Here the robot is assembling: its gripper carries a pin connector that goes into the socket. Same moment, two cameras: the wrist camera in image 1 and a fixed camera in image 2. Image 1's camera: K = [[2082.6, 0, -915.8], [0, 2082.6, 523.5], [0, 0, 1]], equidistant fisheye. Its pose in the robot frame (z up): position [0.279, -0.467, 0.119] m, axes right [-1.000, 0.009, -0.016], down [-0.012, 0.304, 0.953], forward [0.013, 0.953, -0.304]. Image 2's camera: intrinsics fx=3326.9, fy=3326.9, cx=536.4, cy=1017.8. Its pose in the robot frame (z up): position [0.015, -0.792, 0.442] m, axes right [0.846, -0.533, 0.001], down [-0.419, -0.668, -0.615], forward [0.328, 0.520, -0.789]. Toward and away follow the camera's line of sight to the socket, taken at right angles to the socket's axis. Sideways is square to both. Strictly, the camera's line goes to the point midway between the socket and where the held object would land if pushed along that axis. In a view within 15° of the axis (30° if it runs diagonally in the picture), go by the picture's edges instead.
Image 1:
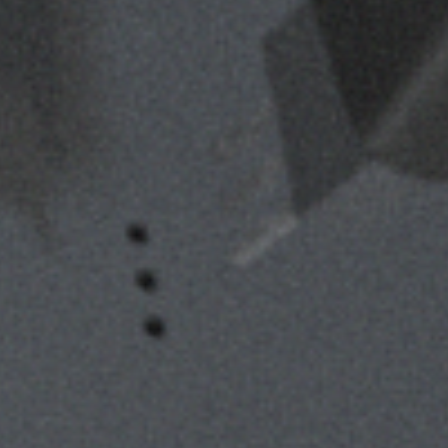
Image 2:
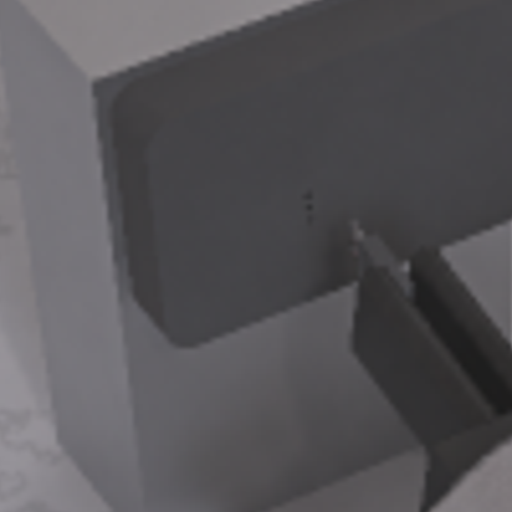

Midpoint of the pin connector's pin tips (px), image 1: [229, 203]
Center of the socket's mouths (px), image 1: [146, 277]
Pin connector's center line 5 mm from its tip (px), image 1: [290, 152]
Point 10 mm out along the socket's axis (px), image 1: [238, 189]
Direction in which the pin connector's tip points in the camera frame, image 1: [-0.10, 0.32, 0.94]
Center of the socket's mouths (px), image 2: [309, 208]
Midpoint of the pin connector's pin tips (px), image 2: [352, 234]
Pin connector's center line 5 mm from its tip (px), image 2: [364, 251]
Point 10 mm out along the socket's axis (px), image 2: [338, 240]
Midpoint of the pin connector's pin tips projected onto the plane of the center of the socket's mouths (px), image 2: [317, 197]
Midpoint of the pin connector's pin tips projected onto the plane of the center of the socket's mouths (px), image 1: [121, 306]
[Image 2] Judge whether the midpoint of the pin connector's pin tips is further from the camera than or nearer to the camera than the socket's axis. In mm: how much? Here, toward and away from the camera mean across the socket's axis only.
Nearer, 1 mm
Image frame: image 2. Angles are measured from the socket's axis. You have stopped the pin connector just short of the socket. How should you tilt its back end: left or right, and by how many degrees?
Right, 6°
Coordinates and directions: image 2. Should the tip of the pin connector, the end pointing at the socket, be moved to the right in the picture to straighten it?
No
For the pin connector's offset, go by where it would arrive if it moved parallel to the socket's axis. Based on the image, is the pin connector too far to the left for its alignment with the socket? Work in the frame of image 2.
No
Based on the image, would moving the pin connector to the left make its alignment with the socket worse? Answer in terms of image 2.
No
